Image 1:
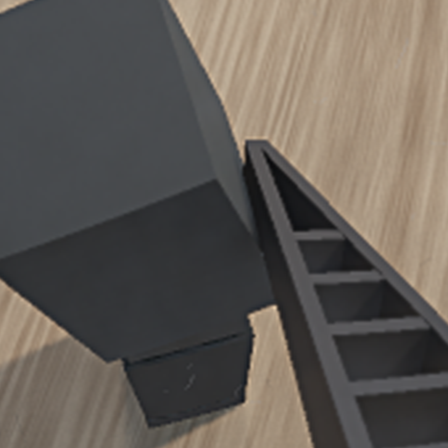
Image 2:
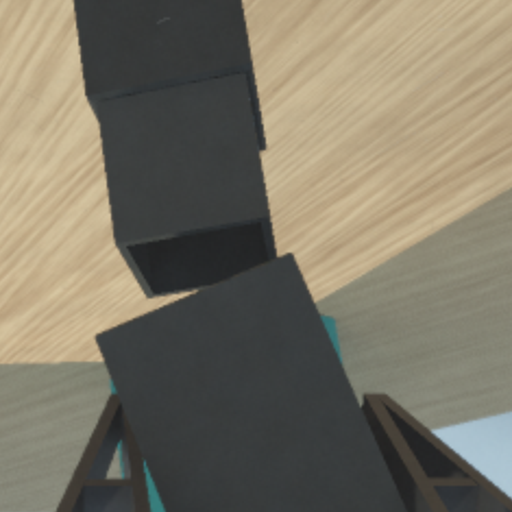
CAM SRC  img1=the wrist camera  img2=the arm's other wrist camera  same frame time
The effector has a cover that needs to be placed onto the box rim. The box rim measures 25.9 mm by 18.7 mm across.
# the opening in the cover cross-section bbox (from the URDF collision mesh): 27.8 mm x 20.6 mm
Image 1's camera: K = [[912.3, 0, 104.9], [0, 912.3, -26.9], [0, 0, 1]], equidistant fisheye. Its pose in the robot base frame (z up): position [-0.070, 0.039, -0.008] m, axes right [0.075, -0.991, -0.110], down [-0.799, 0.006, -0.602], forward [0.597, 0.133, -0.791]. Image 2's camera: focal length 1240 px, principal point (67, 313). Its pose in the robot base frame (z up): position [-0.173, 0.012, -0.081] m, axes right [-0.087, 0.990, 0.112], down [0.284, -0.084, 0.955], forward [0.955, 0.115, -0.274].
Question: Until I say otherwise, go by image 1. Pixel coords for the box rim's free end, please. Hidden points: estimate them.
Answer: (160, 230)
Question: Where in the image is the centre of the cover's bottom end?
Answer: (169, 228)
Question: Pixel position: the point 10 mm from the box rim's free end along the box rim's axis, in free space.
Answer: (155, 203)
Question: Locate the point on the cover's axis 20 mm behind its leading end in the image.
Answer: (115, 158)
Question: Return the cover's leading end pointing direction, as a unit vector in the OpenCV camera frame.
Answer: [0.37, 0.63, 0.69]
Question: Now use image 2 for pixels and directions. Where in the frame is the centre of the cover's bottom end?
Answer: (201, 309)
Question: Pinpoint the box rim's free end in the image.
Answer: (203, 261)
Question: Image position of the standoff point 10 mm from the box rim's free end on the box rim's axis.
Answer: (214, 335)
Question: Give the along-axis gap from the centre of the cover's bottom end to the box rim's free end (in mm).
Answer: 7 mm
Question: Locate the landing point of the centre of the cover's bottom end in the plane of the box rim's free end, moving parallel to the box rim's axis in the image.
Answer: (193, 256)
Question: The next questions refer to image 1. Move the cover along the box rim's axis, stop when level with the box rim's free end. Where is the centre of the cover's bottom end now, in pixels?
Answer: (172, 247)
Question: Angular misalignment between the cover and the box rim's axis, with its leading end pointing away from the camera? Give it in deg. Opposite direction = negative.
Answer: -7
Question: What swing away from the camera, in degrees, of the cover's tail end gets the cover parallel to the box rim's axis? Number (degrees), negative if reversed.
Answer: -7
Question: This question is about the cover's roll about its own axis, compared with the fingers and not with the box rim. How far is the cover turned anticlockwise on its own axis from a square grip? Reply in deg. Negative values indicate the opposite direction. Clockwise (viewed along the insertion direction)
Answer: 12
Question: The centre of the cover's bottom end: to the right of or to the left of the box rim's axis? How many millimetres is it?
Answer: right, 1 mm
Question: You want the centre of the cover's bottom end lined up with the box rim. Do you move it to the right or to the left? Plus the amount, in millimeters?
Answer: left, 1 mm
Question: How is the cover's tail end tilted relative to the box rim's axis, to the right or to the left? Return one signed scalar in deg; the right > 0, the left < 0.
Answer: -15
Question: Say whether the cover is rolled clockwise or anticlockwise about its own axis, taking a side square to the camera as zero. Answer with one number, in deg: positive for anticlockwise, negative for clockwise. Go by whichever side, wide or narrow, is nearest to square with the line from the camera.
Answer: -19
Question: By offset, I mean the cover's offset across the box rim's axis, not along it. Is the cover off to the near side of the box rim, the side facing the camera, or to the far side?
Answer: near
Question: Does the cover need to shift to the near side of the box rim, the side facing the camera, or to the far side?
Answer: far
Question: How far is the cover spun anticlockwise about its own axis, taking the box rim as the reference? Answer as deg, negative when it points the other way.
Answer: 0
